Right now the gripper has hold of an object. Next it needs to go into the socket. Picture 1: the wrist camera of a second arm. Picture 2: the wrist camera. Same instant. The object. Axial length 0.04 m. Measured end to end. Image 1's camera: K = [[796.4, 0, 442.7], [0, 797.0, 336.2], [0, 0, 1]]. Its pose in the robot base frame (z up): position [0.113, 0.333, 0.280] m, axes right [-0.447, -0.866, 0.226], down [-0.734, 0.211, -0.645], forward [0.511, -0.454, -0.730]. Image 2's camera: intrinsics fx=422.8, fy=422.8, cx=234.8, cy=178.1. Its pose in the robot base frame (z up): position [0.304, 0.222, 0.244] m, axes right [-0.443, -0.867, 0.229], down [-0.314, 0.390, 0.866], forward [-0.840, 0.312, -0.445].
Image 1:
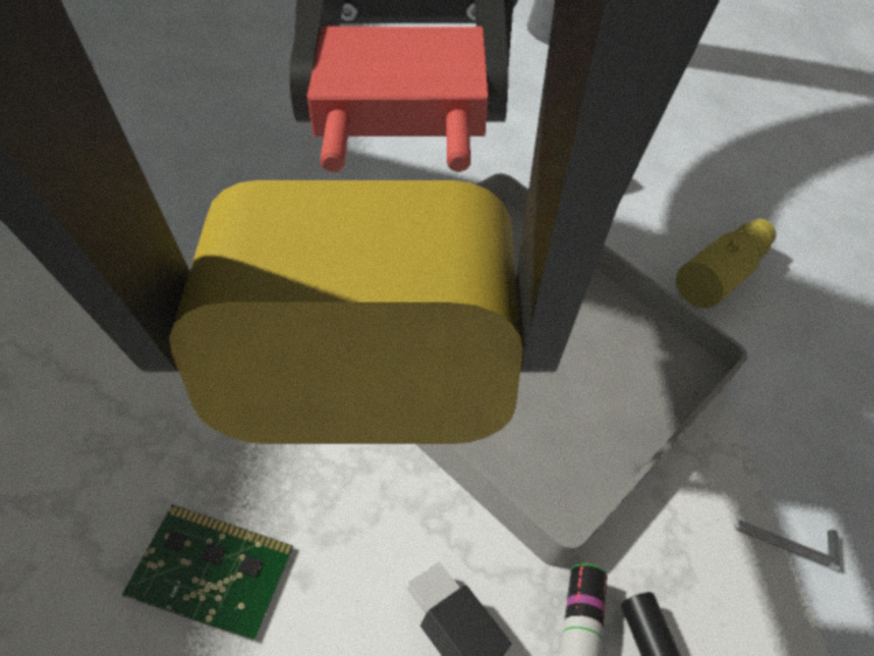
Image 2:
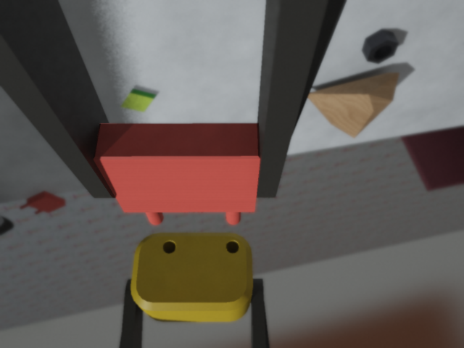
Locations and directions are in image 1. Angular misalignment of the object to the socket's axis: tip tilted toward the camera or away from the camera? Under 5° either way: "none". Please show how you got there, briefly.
Tip at [395, 164]
30 mm back along its center line: [401, 71]
If it were straight, that would be at [401, 71]
The difference has a component of 0.1 px away from the camera
At about 4.71 px/mm, that's 0.1 / 4.71 = 0.0 mm
Its back end leans asin(0.0 / 30) = 0° that way
Final answer: none
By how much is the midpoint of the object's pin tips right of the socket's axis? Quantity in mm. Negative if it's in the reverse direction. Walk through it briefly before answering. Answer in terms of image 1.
Tip at [395, 164], socket at [386, 286]
Gap along the axis ≈ 28.1 mm
Pushed straight in, it lands at [387, 279]
Its miss has a component of 1.3 px right
Scale that way ≈ 6.87 px/mm
Offset = 1.3 / 6.87 = 0.2 mm
Final answer: 0.2
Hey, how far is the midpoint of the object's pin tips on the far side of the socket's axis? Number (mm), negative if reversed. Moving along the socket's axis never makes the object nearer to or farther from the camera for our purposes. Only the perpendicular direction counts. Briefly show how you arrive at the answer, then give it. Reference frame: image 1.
Image 1: tip at [395, 164], socket at [386, 286]
Image 2: tip at [195, 218], socket at [201, 246]
Let g be the gap along the axis, d the offset away from image 1's camera, and s the offset to the right in image 1
s ≈ 0.2 mm
In image 1 it looks 20.6 mm out along the axis: 0.7 g - 0.71 d = 20.6
In image 2 it looks 7.9 mm out along the axis: 0.33 g + 0.94 d - 0.12 s = 7.9
Solving: g = 28.0 mm, d = -1.4 mm
Final answer: -1.4
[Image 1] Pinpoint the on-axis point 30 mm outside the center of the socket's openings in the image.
[394, 163]
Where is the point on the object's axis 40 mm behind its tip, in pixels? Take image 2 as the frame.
[177, 140]
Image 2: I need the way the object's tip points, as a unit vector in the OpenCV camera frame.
[0.00, 0.47, 0.88]
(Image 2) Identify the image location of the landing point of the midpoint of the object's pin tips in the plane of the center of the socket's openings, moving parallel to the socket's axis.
[201, 250]
